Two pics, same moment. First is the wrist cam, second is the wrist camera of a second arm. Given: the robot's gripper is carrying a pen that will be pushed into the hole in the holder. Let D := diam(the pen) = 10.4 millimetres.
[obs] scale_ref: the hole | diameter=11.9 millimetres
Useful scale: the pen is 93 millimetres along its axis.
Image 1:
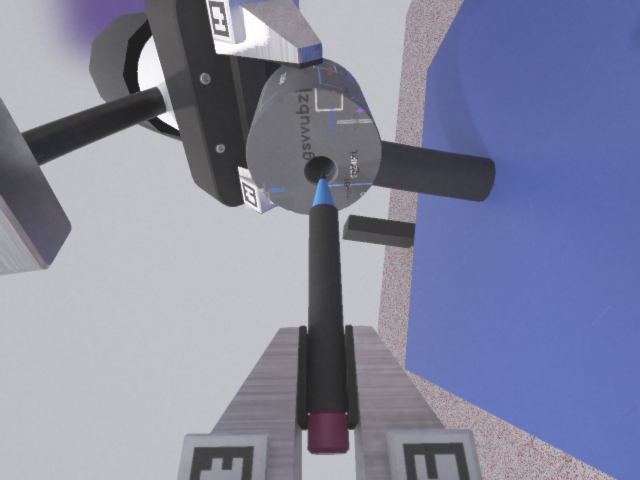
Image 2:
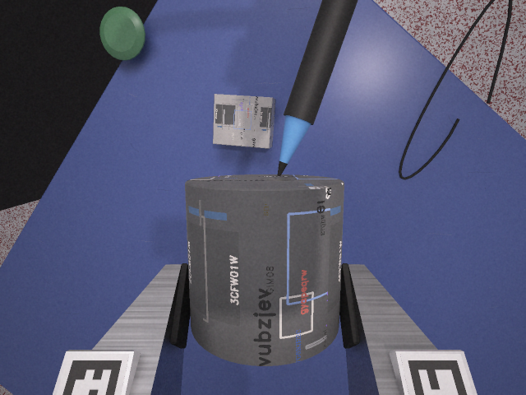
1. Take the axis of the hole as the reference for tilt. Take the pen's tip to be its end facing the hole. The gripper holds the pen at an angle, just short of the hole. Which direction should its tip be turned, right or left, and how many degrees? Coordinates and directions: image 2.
Right, 19 degrees
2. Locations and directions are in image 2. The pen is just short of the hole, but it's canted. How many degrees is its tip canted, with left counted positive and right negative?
+19°
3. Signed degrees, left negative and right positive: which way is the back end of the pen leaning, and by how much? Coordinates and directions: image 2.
+19°
